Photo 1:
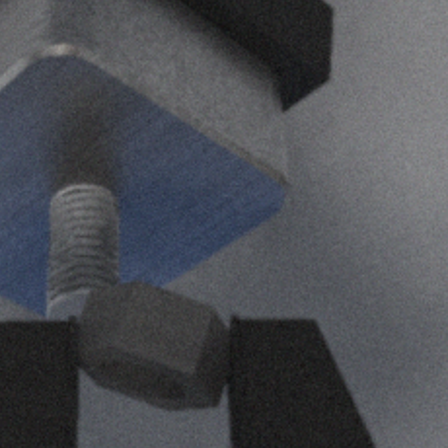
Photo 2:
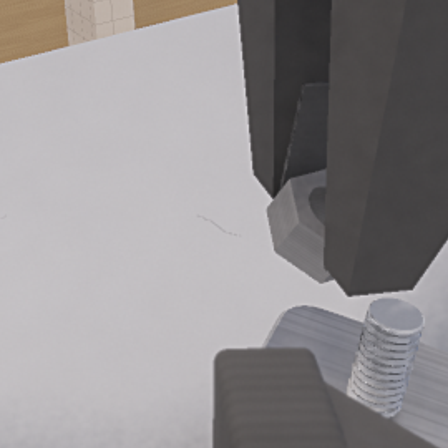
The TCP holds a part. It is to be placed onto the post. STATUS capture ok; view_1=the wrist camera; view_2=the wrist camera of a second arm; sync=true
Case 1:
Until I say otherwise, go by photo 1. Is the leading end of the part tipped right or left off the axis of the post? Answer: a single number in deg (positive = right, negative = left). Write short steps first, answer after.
Leading end at (164, 315)
10 mm back along its center line: (131, 412)
If it were straight, that would be at (167, 407)
The difference has a component of 35.8 px left
At about 11.1 px/mm, that's 35.8 / 11.1 = 3.2 mm
Its back end leans asin(3.2 / 10) = 19° that way, so its leading end points right
Answer: 19
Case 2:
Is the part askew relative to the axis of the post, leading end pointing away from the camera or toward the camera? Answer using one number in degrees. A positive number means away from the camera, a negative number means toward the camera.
-13
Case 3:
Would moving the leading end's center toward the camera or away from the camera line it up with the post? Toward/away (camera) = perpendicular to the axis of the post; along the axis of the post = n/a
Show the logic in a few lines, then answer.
Photo 1: leading end at (164, 315), post at (83, 316)
Photo 2: leading end at (310, 241), post at (396, 313)
Let g be the gap along the axis, d the offset away from photo 1's camera, and s the offset to the right in photo 1
s ≈ 8.1 mm
In photo 1 it looks -0.2 mm out along the axis: 0.83 g + 0.56 d - 0.02 s = -0.2
In photo 2 it looks -13.4 mm across the axis (right is positive): 0.79 d - 0.61 s = -13.4
Solving: g = 7.2 mm, d = -10.7 mm
Answer: Away
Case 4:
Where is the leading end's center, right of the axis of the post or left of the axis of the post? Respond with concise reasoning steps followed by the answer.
Leading end at (164, 315), post at (83, 316)
Gap along the axis ≈ 7.3 mm
Pushed straight on, it lands at (162, 253)
Its miss has a component of 79.7 px right
Scale that way ≈ 9.87 px/mm
Offset = 79.7 / 9.87 = 8.1 mm
Answer: Right
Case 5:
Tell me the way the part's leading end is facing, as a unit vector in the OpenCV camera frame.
[0.32, -0.88, 0.36]
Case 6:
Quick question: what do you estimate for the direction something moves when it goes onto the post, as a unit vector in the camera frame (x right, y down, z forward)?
[0.00, -0.81, 0.58]
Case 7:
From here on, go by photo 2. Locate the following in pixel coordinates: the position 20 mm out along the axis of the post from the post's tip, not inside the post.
(430, 188)
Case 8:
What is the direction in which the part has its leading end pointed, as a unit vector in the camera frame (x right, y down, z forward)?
[-0.42, 0.66, 0.62]
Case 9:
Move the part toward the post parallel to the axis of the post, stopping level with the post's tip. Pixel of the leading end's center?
(300, 286)
